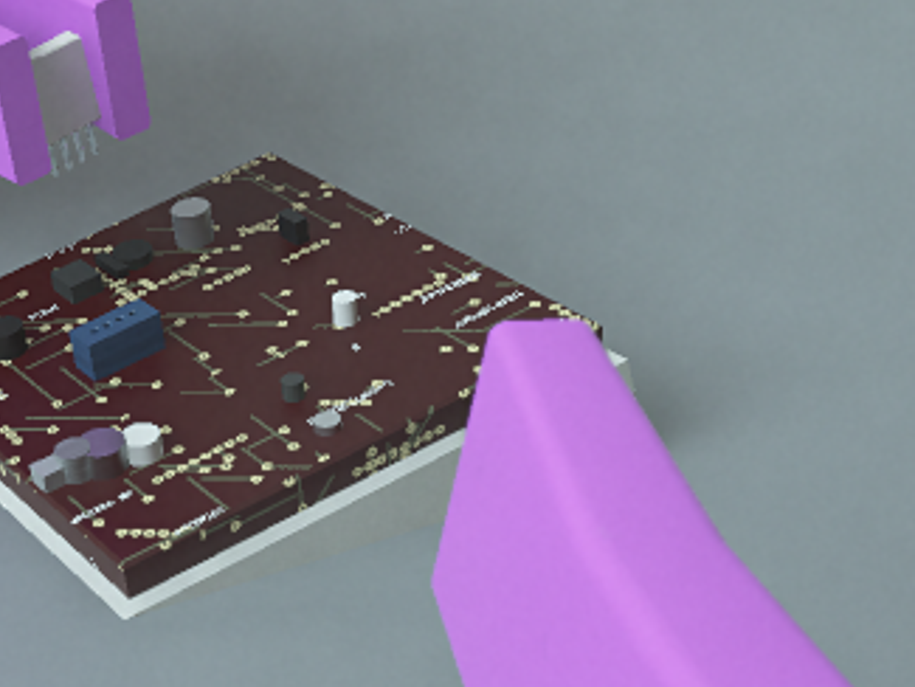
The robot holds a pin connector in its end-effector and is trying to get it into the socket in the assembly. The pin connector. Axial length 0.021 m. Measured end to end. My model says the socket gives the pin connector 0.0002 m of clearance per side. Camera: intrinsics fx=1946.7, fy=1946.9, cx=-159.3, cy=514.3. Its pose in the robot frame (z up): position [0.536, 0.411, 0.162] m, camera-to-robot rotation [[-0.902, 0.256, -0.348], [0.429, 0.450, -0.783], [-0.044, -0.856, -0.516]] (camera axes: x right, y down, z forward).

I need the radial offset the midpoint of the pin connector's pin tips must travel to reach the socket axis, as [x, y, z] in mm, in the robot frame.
[-0.1, 2.7, 0.0]
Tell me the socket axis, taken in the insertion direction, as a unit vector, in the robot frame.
[-0.21, 0.00, -0.98]
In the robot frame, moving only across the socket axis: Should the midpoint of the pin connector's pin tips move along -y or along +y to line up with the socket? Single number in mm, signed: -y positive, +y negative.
-3
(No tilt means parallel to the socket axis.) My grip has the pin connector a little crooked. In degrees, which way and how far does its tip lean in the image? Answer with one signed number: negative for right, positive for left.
-4°
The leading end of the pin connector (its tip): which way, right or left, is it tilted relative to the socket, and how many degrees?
Right, 4°
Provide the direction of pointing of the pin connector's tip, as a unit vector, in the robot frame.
[-0.29, 0.01, -0.96]
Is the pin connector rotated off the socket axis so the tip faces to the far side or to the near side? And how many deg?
Far side, 2°
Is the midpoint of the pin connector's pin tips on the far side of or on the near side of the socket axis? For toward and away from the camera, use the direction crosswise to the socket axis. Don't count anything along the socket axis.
Far side
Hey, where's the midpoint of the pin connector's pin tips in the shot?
(76, 164)
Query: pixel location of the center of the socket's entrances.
(114, 321)
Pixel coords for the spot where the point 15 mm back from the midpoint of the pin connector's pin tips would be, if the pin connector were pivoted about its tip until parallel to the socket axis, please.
(60, 80)
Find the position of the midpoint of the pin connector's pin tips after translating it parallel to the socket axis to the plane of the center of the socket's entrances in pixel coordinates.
(105, 316)
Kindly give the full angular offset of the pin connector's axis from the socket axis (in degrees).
5°
